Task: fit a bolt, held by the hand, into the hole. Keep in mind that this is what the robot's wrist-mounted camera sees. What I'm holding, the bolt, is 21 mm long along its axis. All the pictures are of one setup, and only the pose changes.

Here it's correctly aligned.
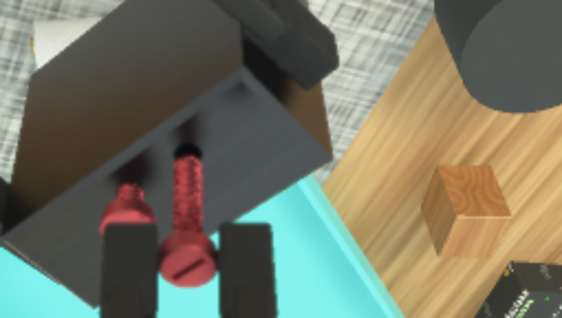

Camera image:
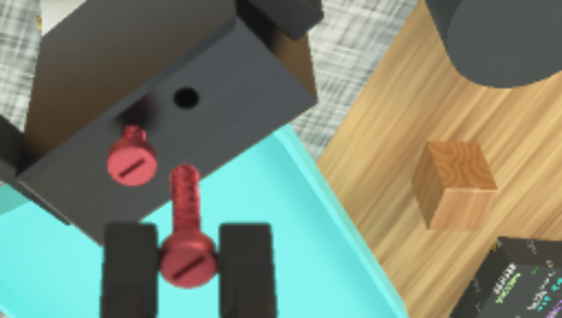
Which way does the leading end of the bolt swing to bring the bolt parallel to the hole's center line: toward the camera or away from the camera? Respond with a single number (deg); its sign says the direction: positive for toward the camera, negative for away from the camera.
+5
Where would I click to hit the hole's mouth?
x=186, y=98

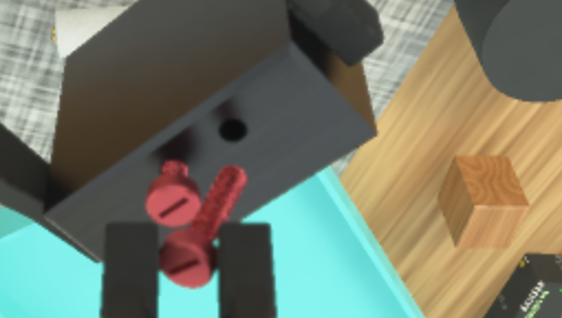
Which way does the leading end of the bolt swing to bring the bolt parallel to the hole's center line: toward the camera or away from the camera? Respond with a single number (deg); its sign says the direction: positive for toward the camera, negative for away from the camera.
+4
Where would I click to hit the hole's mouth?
x=233, y=130

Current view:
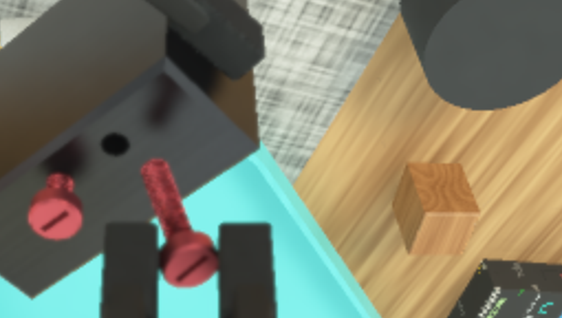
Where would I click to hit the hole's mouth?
x=115, y=144

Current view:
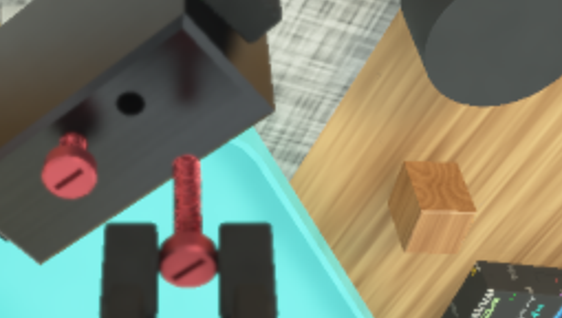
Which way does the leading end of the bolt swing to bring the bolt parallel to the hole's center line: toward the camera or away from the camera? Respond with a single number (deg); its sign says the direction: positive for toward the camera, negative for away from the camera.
-2
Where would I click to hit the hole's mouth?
x=130, y=103

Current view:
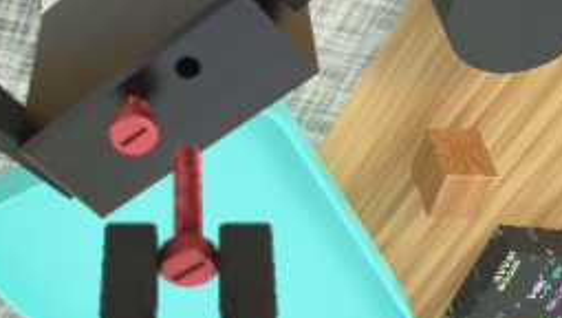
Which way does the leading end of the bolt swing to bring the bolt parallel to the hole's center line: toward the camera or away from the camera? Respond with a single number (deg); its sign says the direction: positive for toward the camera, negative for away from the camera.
-7
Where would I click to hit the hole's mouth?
x=187, y=67

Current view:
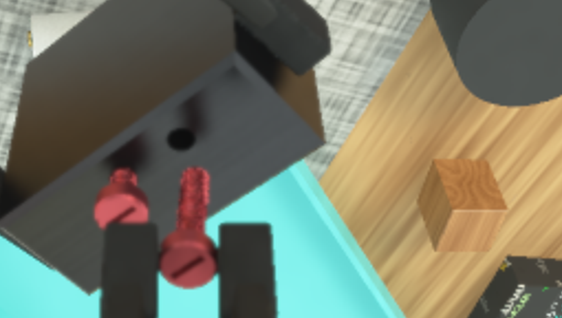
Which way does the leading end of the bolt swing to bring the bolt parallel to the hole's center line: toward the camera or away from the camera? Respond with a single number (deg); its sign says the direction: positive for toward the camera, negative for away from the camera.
+6
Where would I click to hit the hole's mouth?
x=181, y=139

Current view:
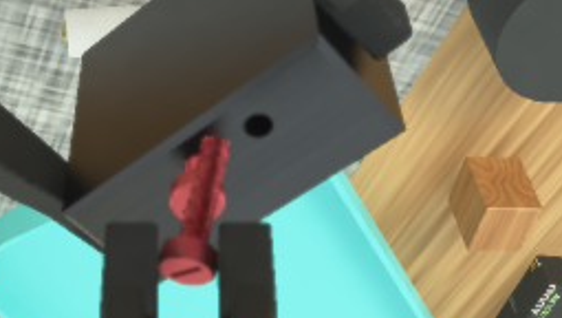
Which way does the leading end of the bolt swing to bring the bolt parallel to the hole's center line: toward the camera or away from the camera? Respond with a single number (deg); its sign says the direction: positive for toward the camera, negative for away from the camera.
-15
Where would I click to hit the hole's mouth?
x=258, y=125
